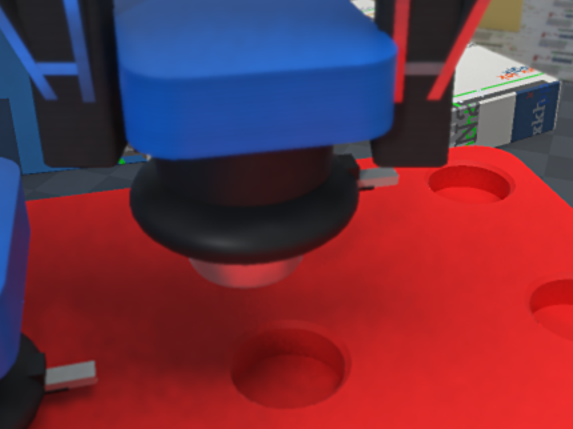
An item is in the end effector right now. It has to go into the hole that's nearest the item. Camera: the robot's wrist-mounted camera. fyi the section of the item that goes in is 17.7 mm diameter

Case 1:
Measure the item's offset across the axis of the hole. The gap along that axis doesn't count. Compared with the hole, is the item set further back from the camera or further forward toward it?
Further back

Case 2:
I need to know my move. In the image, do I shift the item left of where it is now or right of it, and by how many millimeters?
Right of it, 5.8 mm

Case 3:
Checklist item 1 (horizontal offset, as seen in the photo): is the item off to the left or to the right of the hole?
Left

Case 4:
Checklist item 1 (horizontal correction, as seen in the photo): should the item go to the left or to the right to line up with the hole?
Right
